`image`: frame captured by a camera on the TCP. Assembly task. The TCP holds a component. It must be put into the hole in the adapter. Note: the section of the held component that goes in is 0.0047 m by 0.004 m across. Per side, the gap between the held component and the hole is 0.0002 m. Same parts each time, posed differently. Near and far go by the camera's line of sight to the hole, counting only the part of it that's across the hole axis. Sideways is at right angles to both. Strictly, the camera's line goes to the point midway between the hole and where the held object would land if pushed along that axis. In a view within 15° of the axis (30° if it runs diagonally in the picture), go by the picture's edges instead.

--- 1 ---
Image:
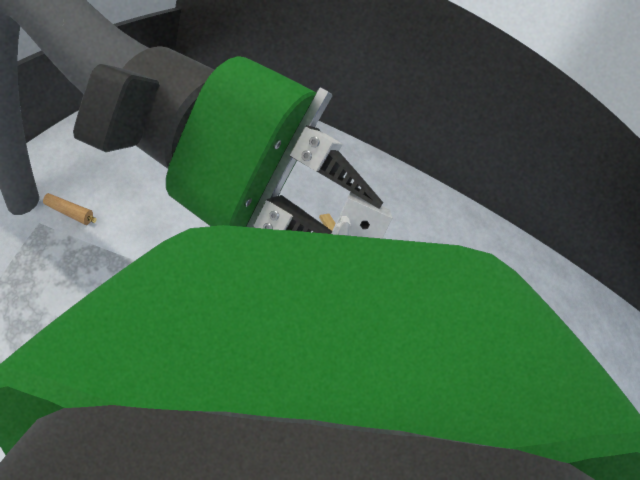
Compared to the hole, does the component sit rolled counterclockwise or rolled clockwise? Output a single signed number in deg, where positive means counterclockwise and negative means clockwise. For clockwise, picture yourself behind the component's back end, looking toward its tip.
-1
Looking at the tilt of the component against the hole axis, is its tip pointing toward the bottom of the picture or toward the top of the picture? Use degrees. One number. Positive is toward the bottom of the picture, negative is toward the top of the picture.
-1
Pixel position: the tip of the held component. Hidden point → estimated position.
[344, 219]
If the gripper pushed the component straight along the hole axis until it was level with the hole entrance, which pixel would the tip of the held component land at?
[344, 219]

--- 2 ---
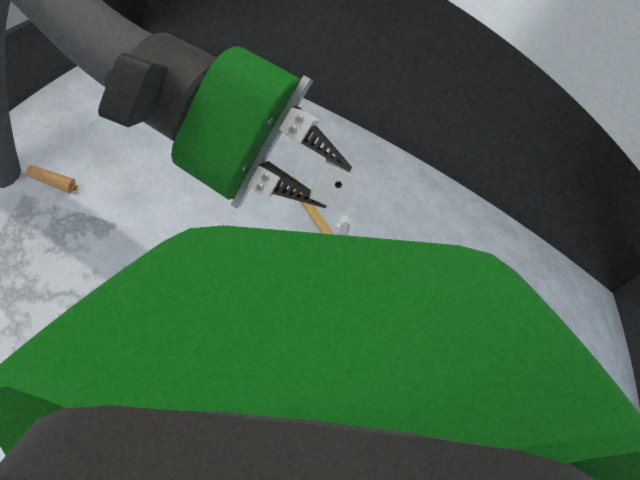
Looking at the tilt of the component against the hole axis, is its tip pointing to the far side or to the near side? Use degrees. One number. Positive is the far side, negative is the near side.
+6
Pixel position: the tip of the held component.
[344, 219]
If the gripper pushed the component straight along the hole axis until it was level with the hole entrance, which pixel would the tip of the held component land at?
[339, 190]

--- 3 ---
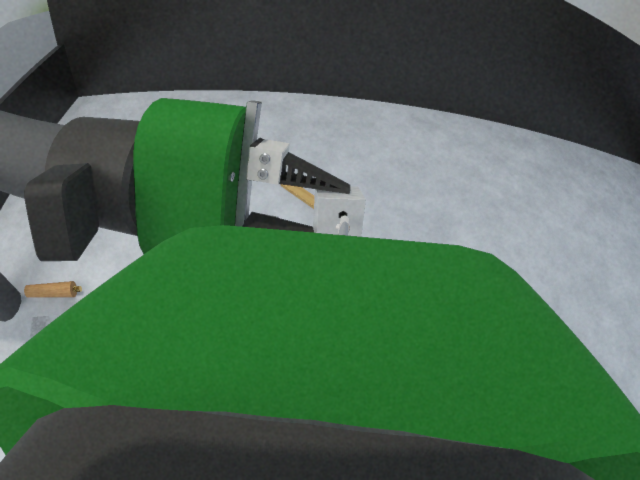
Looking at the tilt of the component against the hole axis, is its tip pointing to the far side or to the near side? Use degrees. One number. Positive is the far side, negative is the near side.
+13
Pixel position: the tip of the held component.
[344, 219]
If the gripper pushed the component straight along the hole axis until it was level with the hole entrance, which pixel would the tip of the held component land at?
[342, 215]

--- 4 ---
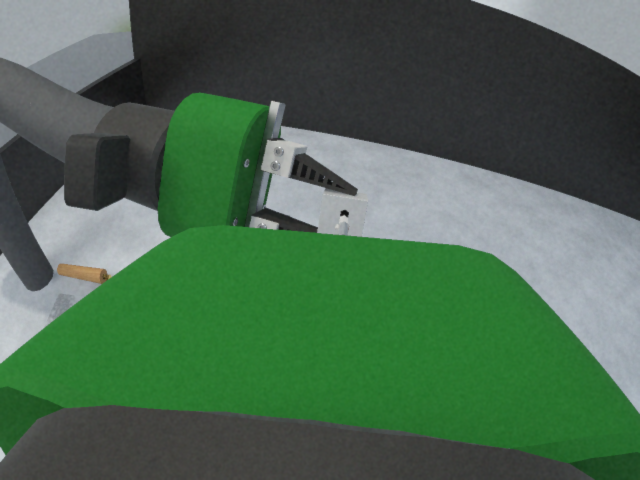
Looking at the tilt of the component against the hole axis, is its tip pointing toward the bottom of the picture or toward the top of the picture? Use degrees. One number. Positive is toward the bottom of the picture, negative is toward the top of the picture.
0
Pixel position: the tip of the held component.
[343, 219]
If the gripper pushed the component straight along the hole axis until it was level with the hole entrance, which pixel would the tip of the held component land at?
[344, 214]

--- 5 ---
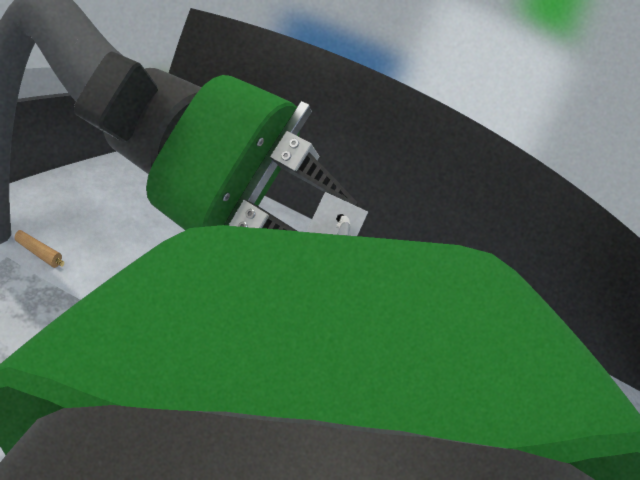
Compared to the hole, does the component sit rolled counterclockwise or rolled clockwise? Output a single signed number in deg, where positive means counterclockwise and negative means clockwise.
+1
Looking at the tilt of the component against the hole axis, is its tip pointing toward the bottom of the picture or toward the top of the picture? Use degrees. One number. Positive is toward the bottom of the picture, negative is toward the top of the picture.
-19
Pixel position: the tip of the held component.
[344, 219]
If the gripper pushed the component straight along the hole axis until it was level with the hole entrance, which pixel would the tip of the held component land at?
[344, 219]

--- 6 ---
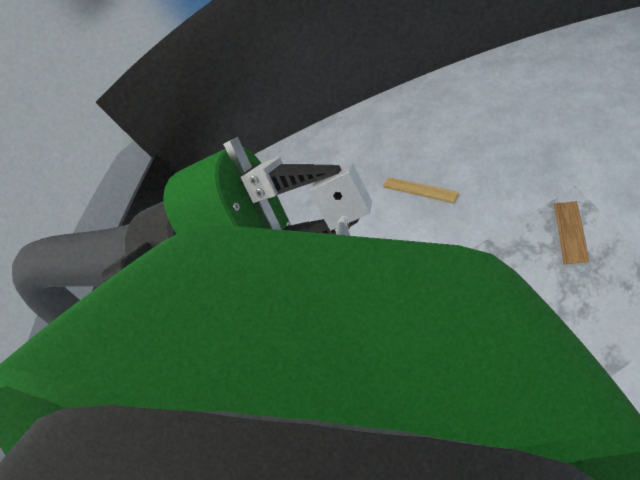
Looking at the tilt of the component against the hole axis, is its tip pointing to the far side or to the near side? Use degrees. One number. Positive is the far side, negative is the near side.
+9
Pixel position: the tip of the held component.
[344, 219]
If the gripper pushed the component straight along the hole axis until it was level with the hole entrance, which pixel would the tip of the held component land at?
[346, 211]

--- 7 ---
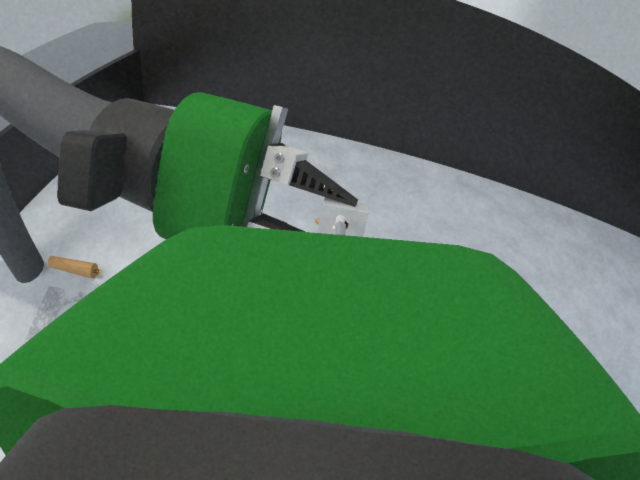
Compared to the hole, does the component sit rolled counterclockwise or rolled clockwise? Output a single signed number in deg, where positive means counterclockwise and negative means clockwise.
+16
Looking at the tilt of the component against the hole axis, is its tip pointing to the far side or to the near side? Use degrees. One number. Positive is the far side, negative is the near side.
0
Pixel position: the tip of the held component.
[340, 218]
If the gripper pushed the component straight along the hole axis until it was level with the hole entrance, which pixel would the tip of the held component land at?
[340, 215]

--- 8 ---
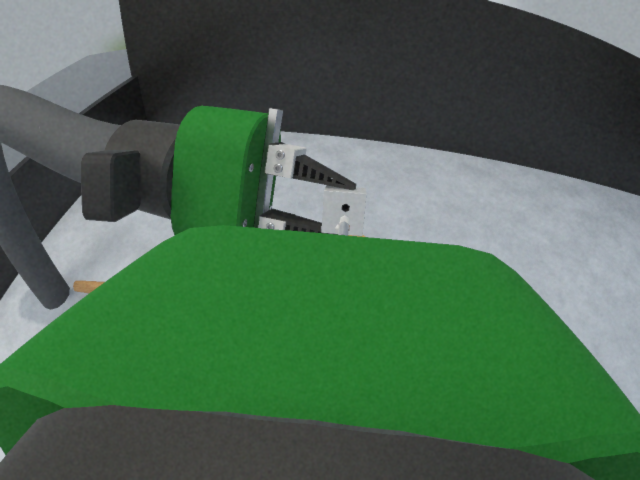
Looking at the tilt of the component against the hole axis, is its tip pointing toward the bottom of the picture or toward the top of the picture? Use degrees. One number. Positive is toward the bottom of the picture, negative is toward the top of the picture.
0
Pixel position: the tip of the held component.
[344, 219]
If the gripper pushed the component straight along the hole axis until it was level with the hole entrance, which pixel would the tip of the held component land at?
[345, 207]
